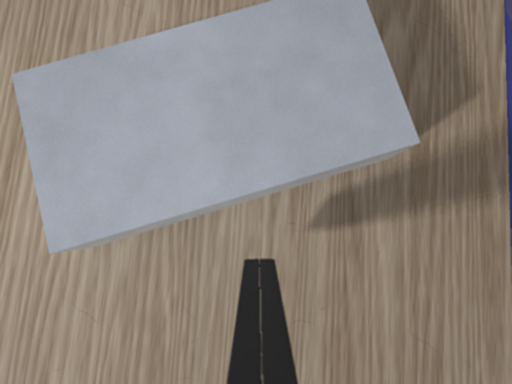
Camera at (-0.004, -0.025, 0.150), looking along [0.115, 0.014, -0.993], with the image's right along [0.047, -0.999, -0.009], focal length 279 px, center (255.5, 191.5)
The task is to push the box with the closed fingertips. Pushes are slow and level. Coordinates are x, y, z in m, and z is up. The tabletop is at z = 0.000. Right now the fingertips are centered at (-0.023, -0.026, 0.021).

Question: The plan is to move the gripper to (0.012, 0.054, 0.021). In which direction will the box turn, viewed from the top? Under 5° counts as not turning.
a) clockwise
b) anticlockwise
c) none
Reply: a

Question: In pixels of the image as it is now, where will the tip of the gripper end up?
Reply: (91, 183)

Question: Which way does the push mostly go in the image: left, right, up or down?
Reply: left

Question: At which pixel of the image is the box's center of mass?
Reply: (216, 120)

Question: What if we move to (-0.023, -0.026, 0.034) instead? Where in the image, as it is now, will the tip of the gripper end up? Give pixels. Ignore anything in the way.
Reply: (259, 271)

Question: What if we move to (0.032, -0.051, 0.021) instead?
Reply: (316, 149)
